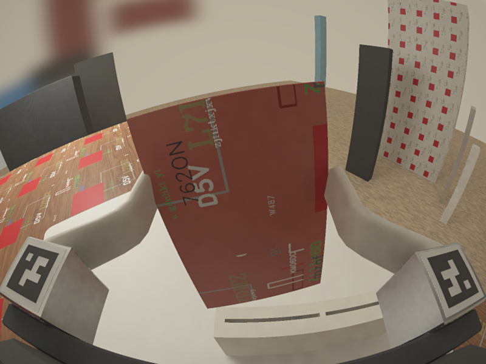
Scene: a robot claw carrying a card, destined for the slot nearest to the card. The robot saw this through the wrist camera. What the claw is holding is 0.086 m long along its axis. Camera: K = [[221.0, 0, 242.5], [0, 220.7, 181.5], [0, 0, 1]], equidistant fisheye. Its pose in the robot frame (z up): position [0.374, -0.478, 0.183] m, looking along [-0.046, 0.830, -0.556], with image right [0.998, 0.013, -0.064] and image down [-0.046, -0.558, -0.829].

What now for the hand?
Swing the card's tail end 7° right and 6° towards the camera, pivoting on its tip. Turn it 9° clockwise, as seen from its tail end. Shift the card 5.2 mm right and 0.9 mm away from the camera. Then slide it straight in.

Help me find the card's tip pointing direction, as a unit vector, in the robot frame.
[0.10, -0.11, -0.99]

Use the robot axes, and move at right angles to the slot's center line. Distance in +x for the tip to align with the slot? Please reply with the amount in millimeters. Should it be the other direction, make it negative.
5.3

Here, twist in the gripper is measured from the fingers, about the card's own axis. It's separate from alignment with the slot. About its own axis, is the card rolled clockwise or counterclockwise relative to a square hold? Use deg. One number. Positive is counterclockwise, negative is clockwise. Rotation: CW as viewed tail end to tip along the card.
8

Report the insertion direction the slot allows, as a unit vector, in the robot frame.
[0.00, 0.00, -1.00]

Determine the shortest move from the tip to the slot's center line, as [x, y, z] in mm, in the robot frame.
[5.3, 0.2, 0.0]

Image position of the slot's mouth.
[272, 319]

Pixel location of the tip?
[264, 297]

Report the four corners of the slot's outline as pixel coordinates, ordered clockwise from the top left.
[224, 318], [319, 312], [320, 316], [224, 322]

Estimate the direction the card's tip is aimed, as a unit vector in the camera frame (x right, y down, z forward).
[0.17, 0.88, 0.45]

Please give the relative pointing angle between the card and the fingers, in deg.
101°

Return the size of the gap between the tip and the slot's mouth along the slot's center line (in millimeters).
31.5 mm

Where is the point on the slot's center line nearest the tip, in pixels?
[275, 296]

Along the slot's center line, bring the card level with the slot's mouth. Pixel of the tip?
[263, 320]
